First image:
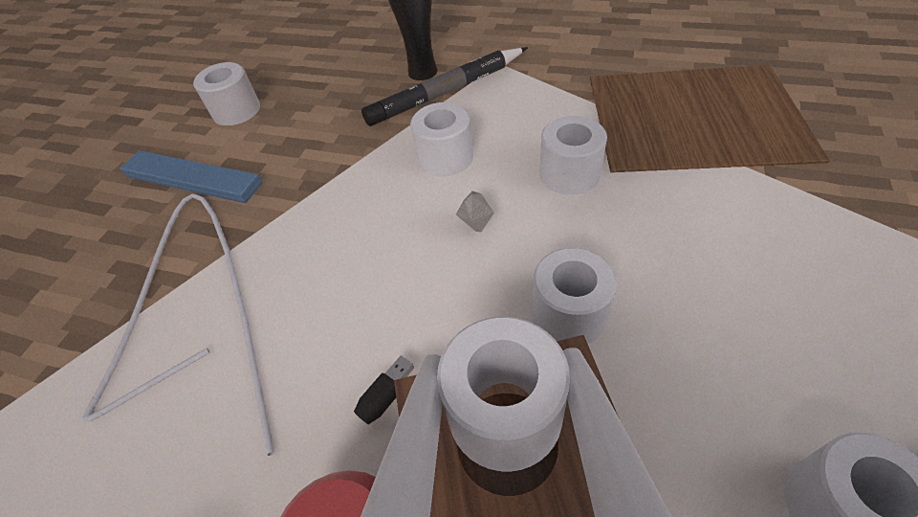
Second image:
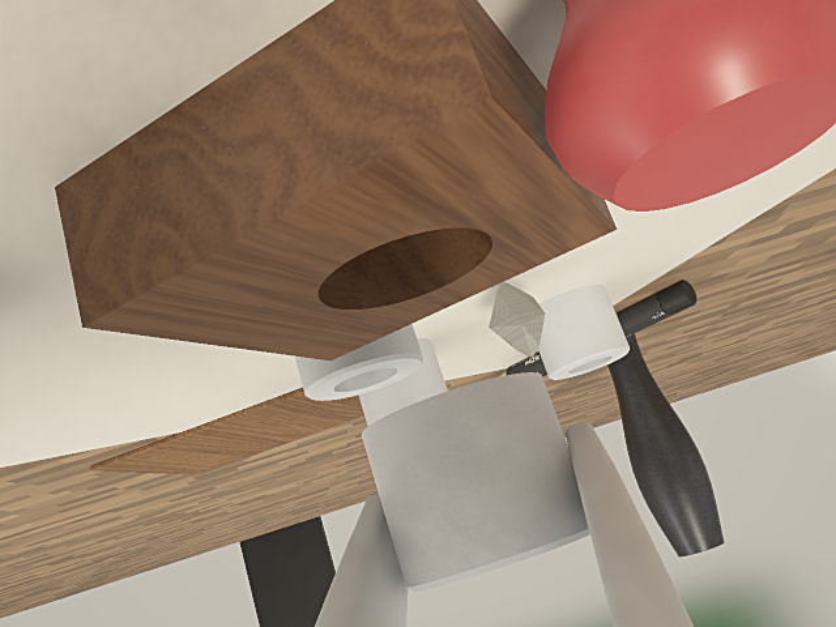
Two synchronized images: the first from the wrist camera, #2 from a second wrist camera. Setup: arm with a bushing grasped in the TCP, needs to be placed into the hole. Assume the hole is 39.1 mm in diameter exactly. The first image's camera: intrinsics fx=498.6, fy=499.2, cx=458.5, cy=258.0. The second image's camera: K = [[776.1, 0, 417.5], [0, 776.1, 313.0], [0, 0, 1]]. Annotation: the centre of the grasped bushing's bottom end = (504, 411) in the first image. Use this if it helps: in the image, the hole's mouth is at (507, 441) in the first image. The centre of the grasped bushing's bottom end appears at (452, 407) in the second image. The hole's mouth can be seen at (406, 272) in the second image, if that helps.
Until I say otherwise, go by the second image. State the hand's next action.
It's lined up and straight, so guide it straight in.
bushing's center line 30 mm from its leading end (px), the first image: (502, 373)
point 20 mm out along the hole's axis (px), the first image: (506, 423)
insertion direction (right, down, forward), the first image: [0.09, 0.61, 0.79]
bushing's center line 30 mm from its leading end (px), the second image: (501, 554)
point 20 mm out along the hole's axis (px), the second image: (435, 358)
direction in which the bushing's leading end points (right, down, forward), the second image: [-0.30, -0.91, 0.28]
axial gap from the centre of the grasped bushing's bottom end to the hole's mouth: 30.7 mm
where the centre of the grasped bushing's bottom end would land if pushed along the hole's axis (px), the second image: (407, 271)
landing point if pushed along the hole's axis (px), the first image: (506, 441)
